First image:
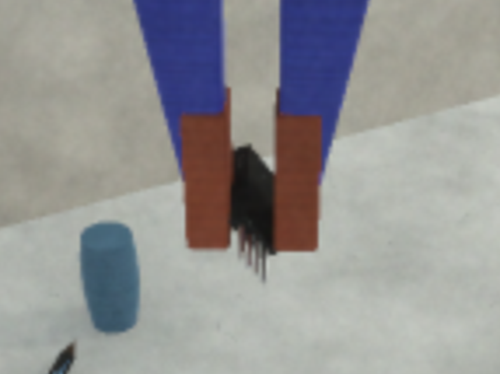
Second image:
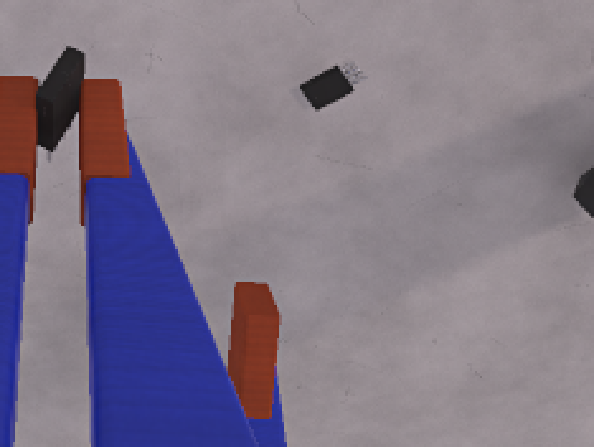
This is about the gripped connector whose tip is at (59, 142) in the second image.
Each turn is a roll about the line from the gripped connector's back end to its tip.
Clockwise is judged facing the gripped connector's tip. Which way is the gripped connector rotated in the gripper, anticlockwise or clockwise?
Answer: anticlockwise

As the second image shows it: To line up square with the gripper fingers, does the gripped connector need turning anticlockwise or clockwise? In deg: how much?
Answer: 27° anticlockwise
